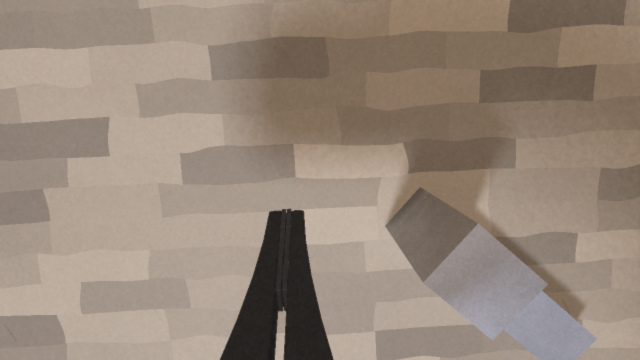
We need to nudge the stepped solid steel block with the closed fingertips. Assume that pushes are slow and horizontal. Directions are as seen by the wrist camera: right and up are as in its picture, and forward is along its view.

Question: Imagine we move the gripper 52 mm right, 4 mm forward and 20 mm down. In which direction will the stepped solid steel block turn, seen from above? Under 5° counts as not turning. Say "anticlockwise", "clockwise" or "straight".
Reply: straight
